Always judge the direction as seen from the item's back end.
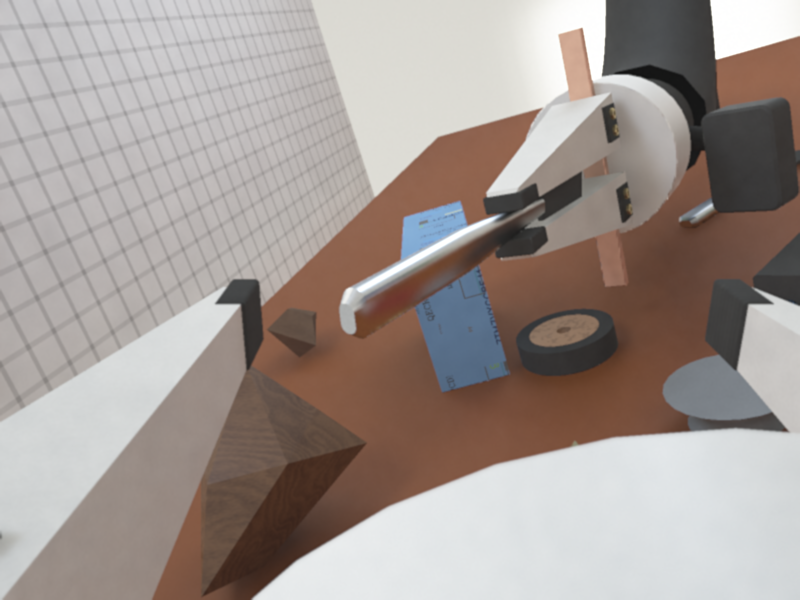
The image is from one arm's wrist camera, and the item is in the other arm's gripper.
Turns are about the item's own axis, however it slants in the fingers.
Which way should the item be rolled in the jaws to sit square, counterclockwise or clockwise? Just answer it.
clockwise
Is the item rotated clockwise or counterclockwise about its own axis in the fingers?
counterclockwise
